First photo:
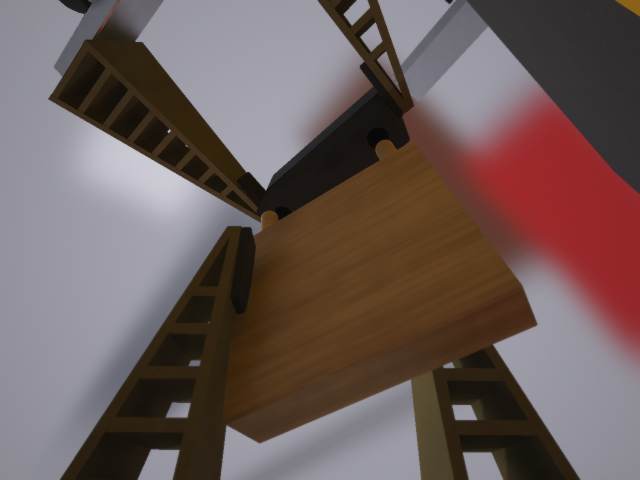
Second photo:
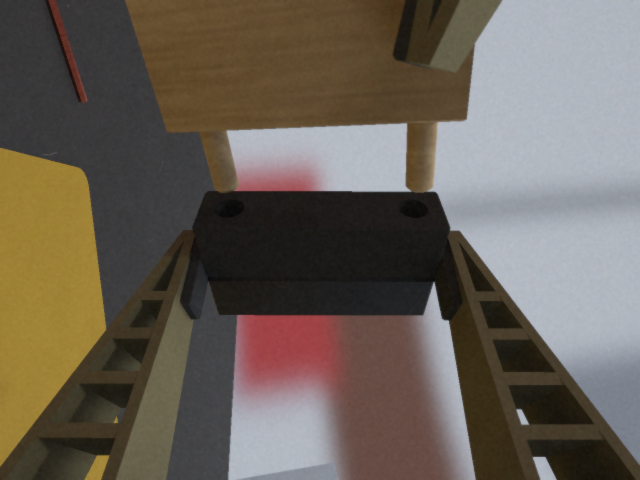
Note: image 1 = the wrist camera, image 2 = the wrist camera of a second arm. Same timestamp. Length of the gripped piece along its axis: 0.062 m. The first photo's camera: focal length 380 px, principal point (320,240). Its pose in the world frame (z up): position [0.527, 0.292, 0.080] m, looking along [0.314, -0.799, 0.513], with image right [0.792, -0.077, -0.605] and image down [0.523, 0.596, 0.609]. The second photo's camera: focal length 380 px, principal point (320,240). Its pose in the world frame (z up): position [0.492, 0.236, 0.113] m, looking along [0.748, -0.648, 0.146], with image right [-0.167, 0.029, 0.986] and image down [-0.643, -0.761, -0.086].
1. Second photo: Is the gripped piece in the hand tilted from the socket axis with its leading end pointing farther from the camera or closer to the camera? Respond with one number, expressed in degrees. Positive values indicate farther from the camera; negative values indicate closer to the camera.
-10
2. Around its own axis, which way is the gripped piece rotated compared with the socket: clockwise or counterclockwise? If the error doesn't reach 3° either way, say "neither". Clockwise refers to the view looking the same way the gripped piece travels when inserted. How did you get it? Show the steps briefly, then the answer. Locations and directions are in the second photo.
Across its leading end, its midline runs from (216,188) to (432,188)
Matched to the socket, that would run from (210,197) to (429,179)
So it's rolled about 11° clockwise
Answer: Clockwise
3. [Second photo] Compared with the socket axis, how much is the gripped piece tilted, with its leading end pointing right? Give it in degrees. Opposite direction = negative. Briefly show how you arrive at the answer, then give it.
Leading end at (318,188)
30 mm back along its center line: (298,10)
If it were straight, that would be at (317,14)
The difference has a component of 19.8 px left
At about 6.79 px/mm, that's 19.8 / 6.79 = 2.9 mm
Its tail end leans asin(2.9 / 30) = 6° that way, so its leading end points right
Answer: +6
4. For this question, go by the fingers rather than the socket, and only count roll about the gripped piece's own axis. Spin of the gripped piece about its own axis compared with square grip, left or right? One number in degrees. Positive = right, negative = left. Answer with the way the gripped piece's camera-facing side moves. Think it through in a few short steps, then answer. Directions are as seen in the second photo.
Across its leading end, its midline runs from (216,188) to (432,188)
Square in the fingers, that would run from (250,167) to (414,219)
So it's rolled about 32° right
Answer: +32
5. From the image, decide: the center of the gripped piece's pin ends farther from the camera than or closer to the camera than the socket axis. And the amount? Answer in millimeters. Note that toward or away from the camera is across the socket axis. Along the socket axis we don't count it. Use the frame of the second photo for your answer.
Closer, 1.3 mm
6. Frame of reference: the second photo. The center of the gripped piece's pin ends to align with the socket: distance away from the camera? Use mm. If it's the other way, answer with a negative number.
+1.3
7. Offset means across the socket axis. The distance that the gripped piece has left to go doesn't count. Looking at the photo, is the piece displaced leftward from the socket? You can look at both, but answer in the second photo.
Yes
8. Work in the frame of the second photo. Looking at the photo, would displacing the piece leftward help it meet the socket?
No
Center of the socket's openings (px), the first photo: (327,179)
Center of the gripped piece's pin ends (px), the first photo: (324,183)
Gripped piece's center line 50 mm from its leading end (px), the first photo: (356,317)
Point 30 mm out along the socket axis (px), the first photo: (318,233)
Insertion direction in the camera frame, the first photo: [0.09, -0.55, 0.83]
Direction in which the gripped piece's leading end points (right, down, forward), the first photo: [-0.11, -0.60, 0.79]
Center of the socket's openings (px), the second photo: (321,208)
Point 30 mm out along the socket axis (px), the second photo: (321,55)
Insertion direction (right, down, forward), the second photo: [0.00, 0.73, 0.68]
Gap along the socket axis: 5.9 mm
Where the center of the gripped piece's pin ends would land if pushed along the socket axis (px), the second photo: (318,212)
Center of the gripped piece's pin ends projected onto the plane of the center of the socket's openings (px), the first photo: (325,175)
